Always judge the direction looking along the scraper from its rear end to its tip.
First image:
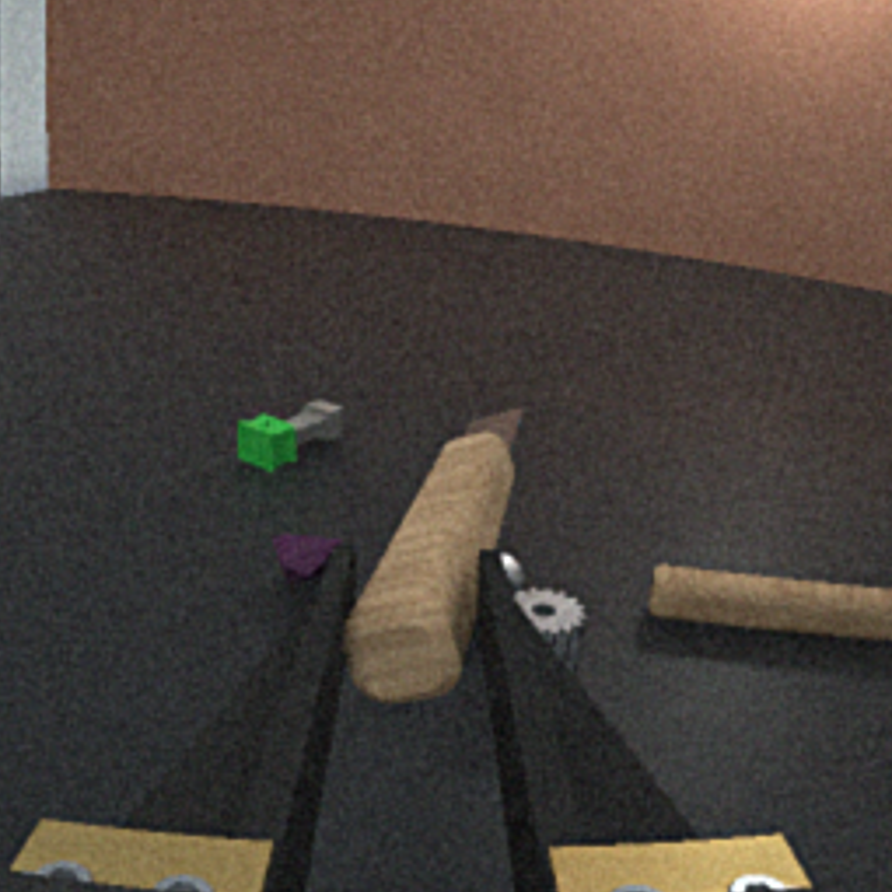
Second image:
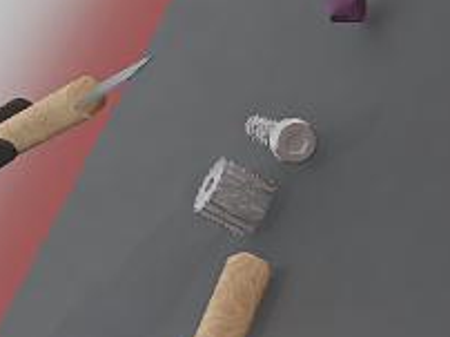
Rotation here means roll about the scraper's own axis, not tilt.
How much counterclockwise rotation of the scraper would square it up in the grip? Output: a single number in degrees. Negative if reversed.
-19
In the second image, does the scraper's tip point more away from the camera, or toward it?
toward
